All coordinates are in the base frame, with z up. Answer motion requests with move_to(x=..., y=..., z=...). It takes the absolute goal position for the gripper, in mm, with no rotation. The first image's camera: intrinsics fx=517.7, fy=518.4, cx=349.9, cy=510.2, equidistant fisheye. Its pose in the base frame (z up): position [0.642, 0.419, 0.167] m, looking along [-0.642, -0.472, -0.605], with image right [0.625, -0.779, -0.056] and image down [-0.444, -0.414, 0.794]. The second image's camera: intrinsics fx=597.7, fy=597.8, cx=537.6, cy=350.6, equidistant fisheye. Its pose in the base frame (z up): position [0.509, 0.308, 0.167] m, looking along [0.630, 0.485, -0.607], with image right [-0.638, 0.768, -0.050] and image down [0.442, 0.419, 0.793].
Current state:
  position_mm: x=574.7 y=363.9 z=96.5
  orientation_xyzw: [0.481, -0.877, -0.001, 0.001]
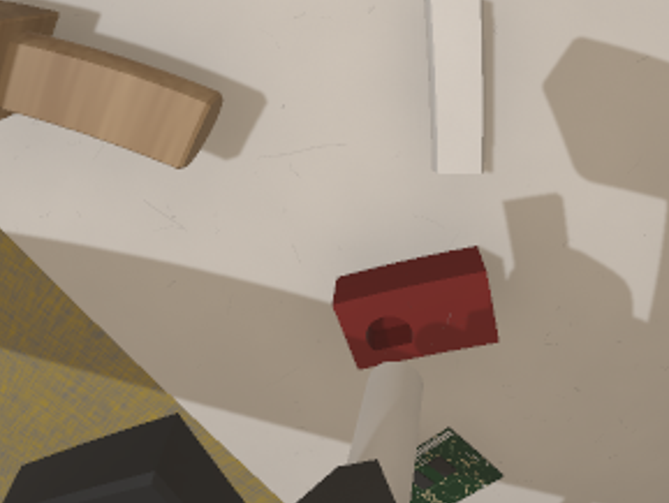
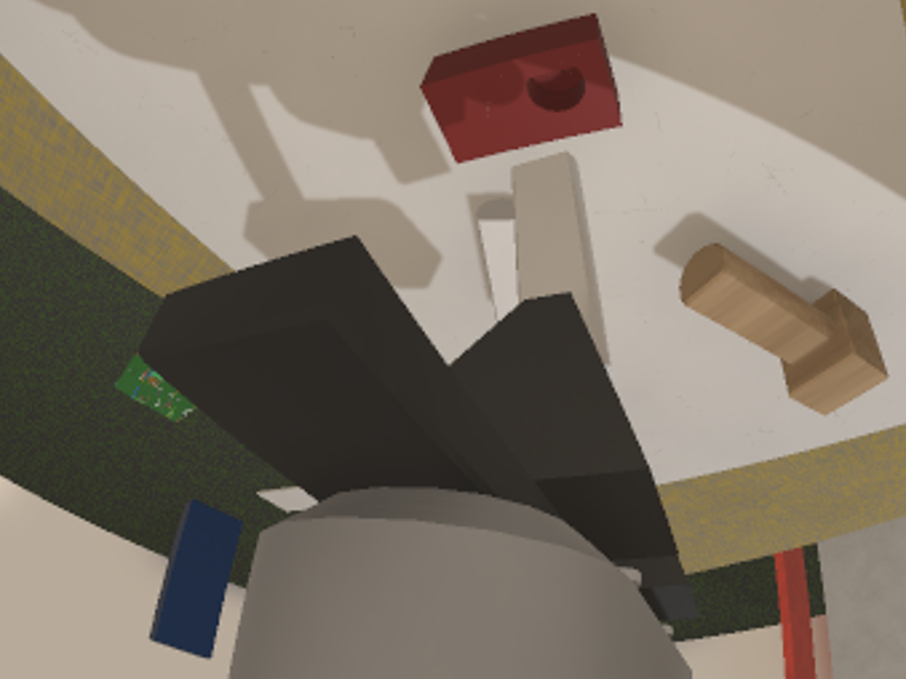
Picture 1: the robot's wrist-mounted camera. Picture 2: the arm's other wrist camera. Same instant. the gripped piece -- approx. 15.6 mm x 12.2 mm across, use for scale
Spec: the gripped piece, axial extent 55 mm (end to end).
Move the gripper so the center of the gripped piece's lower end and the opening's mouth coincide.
move_to(x=569.5, y=361.5, z=63.5)

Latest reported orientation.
[0.481, -0.877, -0.001, 0.001]

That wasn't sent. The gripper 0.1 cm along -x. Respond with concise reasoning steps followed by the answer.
Now at x=574.7 y=363.9 z=96.5
Move by x=-1.0 y=0.0 z=0.0
x: 574.7 - 1.0 = 573.7
y: 363.9 + 0.0 = 363.9
z: 96.5 + 0.0 = 96.5
=> move_to(x=573.7, y=363.9, z=96.5)
